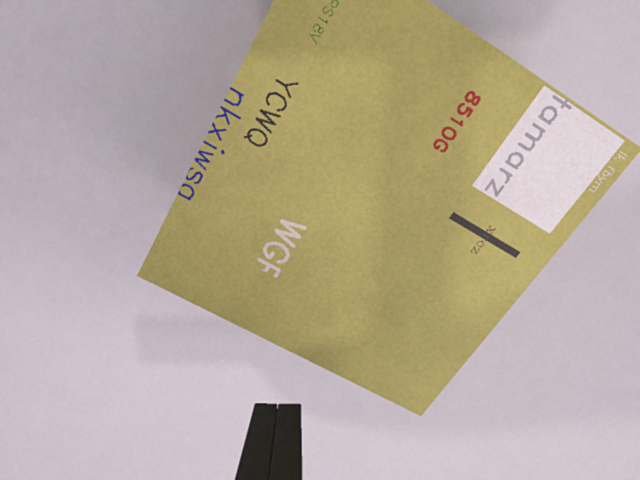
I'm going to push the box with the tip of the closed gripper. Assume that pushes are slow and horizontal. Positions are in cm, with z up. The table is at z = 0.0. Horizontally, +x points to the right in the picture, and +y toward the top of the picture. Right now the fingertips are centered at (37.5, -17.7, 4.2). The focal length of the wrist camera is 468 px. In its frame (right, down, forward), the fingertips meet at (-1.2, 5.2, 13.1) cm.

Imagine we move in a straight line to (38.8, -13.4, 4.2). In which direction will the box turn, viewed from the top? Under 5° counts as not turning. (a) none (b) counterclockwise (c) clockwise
a

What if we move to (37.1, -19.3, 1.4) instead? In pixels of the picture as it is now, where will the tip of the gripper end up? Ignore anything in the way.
(275, 403)

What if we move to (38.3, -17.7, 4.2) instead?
(308, 424)
